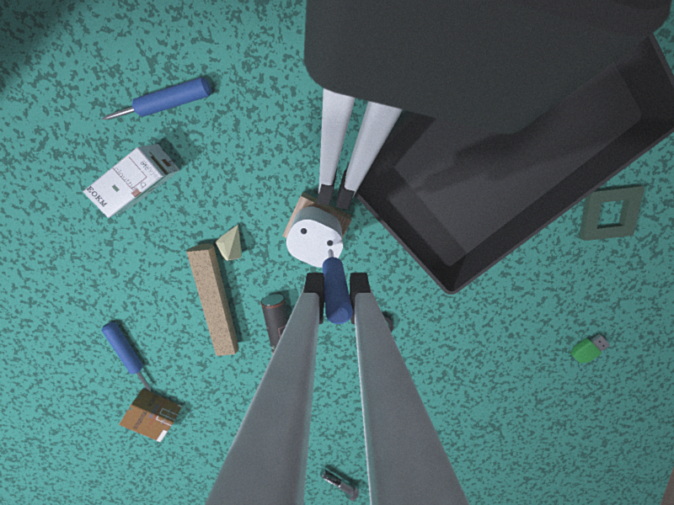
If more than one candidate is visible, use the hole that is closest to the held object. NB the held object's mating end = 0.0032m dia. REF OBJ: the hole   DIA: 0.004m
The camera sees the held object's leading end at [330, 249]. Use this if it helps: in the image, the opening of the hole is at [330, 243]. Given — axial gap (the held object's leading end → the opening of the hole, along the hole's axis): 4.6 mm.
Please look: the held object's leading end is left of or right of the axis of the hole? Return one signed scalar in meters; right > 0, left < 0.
+0.0001

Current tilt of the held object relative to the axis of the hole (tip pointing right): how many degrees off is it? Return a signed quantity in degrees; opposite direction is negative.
-3

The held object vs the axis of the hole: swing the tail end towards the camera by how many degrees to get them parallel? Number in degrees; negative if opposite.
0

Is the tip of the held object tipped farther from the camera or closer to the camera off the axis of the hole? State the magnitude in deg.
0 degrees
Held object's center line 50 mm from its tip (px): [335, 289]
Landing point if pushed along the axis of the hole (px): [330, 246]
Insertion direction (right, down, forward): [-0.02, -0.37, 0.93]

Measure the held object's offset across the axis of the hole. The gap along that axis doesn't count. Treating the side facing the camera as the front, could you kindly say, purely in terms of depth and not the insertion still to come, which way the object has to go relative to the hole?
Toward the front

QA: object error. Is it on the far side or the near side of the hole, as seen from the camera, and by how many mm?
Far side, 1.9 mm
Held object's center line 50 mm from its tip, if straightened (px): [329, 289]
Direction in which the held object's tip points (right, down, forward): [-0.07, -0.37, 0.93]
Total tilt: 3 degrees
